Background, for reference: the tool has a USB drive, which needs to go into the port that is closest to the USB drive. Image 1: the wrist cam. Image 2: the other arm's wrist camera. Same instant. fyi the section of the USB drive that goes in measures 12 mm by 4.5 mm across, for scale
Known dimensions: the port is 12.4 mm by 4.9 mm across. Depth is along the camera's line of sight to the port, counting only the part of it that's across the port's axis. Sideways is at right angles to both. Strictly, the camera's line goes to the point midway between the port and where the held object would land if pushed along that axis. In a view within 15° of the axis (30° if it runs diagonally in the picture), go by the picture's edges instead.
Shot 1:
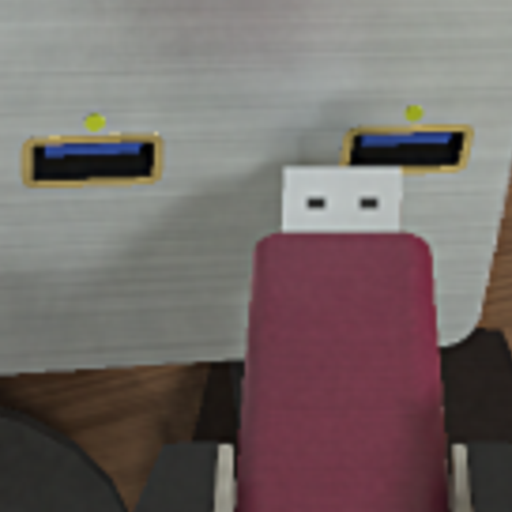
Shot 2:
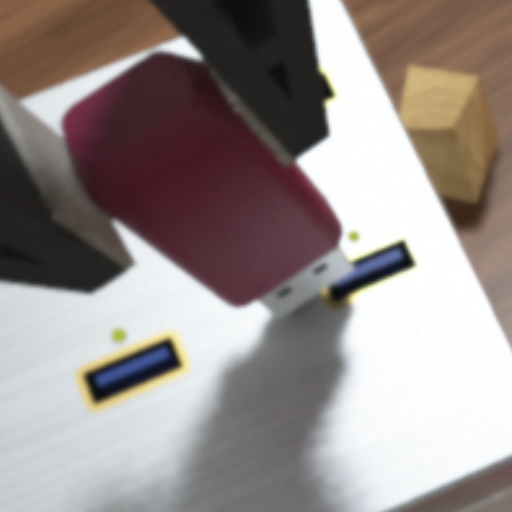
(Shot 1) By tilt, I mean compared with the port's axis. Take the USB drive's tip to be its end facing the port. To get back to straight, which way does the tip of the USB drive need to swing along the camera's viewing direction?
Toward the camera

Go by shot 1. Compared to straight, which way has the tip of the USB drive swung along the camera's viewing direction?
Away from the camera

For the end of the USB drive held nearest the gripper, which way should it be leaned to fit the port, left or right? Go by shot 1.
right

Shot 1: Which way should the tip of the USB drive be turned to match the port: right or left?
Left

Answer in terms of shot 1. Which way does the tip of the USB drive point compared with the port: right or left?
Right

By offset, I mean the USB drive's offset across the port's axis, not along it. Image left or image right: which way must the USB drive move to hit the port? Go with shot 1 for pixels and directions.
Image right

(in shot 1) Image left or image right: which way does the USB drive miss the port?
Image left

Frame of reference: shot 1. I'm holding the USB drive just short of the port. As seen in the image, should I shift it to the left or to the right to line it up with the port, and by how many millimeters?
To the right, 7.5 mm

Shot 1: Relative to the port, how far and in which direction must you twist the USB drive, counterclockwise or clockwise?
Twist it 6° clockwise.

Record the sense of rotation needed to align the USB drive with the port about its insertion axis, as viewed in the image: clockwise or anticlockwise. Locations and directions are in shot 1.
clockwise

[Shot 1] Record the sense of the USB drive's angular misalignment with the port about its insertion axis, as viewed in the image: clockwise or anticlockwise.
anticlockwise

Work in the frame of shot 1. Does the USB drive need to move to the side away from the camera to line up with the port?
Yes

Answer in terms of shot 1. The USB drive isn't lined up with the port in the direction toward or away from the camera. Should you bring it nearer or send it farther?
Farther
